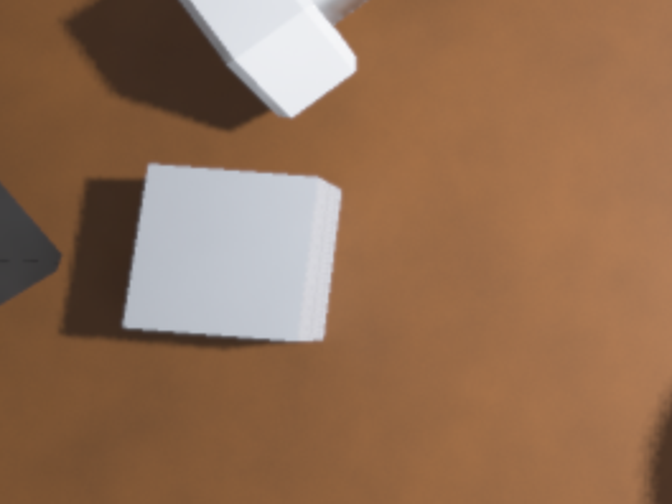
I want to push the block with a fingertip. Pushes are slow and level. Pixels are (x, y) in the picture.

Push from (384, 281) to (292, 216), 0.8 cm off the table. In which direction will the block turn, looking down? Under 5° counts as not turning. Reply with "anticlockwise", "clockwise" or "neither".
anticlockwise
